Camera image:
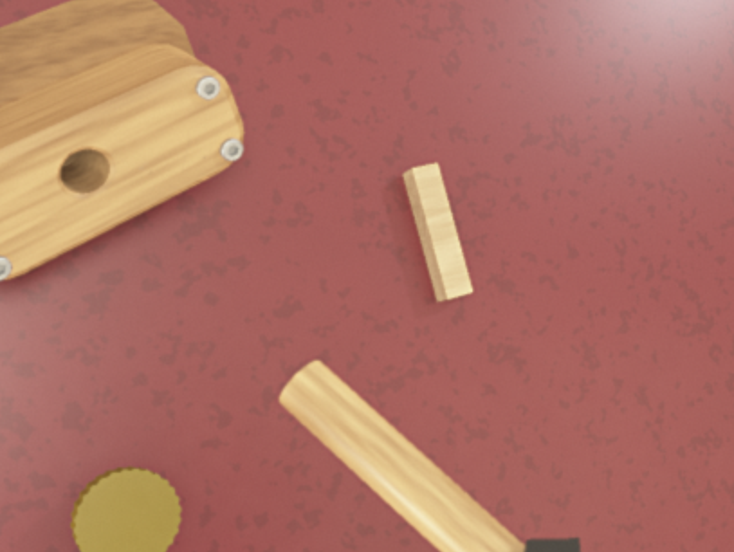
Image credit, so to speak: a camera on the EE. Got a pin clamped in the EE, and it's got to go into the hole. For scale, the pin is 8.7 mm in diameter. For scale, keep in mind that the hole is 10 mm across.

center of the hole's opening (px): (87, 172)
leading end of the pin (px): (300, 381)
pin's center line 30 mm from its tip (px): (440, 509)
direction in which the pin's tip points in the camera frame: [-0.77, -0.61, 0.20]
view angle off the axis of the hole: 29.4°
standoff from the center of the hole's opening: 0.0836 m
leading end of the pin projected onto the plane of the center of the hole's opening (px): (94, 189)
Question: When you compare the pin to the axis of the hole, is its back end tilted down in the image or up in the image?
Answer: down
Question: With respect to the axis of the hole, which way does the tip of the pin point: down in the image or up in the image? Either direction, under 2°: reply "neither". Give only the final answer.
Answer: up
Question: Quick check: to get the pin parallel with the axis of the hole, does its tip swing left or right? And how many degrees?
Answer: right, 12.6°
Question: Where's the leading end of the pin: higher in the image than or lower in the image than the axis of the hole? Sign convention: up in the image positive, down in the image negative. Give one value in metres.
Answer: -0.0041
